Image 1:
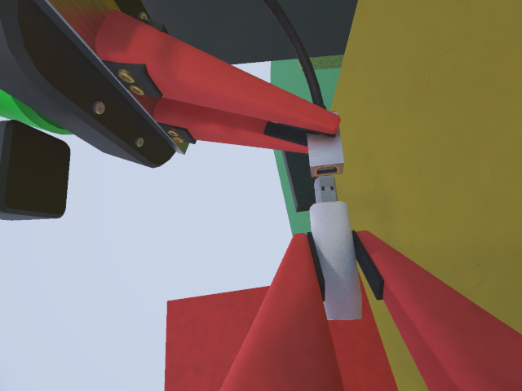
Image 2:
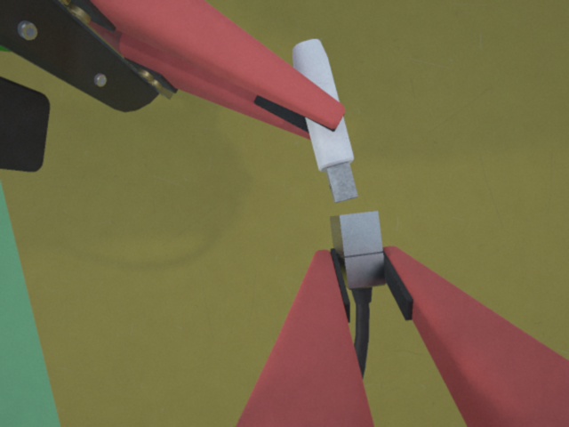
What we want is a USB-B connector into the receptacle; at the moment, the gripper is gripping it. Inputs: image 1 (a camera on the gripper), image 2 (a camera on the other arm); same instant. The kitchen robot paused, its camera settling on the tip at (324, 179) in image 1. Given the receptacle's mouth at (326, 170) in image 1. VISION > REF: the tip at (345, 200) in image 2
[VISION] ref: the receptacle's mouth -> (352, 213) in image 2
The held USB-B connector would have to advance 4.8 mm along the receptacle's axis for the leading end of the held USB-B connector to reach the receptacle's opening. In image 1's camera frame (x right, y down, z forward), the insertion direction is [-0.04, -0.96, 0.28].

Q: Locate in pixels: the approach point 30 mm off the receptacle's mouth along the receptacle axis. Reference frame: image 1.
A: (335, 242)
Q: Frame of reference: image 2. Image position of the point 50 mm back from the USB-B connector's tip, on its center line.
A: (308, 57)
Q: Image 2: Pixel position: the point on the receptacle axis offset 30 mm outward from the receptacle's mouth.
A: (341, 127)
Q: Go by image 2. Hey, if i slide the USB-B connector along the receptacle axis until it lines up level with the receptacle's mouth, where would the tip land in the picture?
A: (347, 214)
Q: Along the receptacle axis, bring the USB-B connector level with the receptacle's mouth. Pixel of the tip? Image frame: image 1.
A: (323, 168)
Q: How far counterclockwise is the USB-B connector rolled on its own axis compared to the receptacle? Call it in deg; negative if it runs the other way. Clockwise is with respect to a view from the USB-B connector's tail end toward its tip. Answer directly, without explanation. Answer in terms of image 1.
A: -8
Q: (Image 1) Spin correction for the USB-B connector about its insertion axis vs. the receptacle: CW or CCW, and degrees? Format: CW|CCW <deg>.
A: CCW 8
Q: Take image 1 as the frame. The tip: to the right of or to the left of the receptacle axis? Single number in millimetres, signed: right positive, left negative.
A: -1.2
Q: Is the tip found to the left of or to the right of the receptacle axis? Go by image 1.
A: left
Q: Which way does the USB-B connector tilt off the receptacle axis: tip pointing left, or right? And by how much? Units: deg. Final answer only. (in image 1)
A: left, 1 degree
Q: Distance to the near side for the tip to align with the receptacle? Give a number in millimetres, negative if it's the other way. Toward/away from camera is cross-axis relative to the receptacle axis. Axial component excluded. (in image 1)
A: -2.3
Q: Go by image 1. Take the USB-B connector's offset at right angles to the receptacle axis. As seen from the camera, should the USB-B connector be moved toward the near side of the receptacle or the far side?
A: far
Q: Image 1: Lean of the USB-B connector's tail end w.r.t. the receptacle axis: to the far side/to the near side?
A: near side
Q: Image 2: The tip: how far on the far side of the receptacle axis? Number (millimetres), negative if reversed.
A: -1.9
